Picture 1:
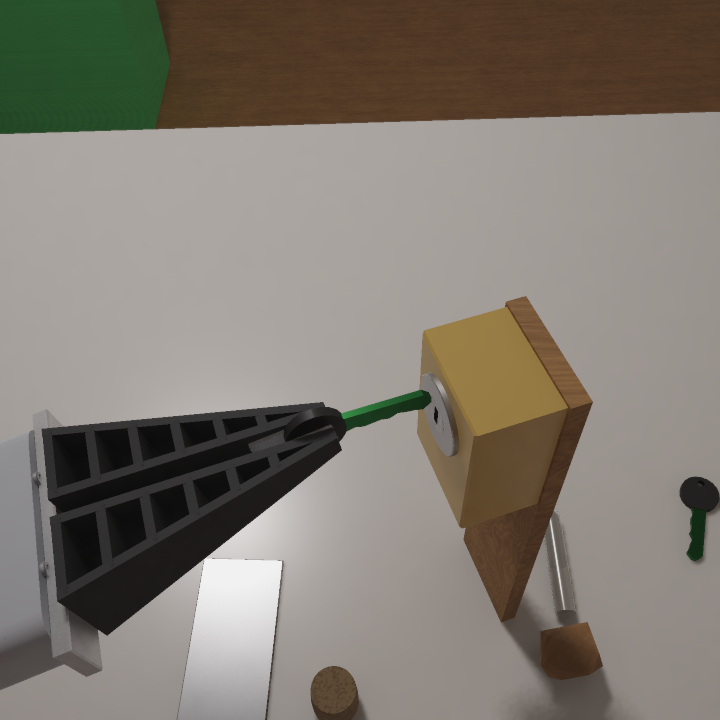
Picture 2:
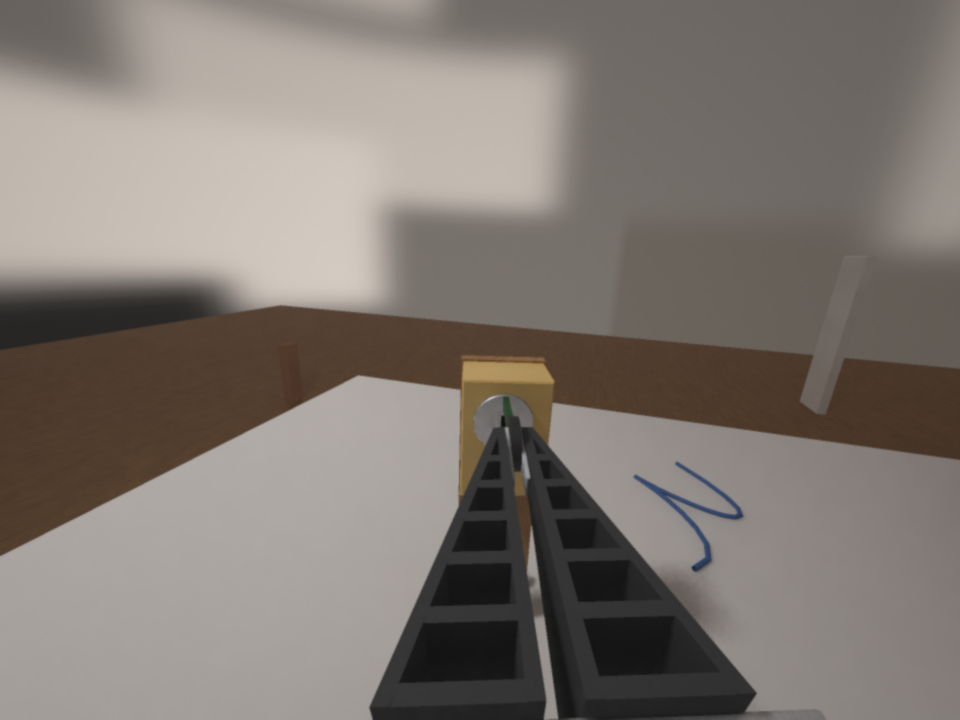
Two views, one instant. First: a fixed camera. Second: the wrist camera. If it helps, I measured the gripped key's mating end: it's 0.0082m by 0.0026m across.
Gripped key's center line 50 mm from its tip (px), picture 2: [516, 455]
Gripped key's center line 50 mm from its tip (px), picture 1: [289, 439]
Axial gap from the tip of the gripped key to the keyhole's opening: 2.9 mm

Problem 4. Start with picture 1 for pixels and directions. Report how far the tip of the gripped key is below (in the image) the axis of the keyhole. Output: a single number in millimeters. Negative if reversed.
-6.7

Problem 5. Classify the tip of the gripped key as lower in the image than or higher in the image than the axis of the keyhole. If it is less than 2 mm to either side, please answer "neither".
Higher
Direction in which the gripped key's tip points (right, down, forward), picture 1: [0.95, -0.27, 0.18]
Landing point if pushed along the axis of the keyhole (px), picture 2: [504, 400]
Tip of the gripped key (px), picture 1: [430, 397]
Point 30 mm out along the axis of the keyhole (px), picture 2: [509, 454]
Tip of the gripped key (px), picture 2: [505, 402]
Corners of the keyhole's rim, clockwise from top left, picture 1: [435, 405], [438, 412], [437, 425], [433, 418]
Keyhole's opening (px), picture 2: [503, 423]

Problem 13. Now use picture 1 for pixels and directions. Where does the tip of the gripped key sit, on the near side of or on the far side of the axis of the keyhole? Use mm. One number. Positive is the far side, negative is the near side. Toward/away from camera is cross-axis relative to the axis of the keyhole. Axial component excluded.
-10.9

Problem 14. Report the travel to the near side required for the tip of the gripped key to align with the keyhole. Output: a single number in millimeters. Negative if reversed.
-10.9
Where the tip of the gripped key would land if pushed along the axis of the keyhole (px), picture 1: [437, 394]
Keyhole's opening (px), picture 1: [436, 415]

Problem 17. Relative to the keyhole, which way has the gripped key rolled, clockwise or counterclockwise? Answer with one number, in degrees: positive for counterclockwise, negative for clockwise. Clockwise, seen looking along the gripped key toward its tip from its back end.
+2
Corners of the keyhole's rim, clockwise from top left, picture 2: [501, 415], [507, 415], [506, 431], [500, 431]
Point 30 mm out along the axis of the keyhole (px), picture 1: [356, 439]

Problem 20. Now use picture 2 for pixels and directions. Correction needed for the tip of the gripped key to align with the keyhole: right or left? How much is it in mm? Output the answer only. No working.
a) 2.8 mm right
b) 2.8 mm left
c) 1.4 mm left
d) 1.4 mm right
b

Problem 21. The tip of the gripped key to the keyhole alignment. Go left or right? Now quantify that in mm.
Left, 2.8 mm
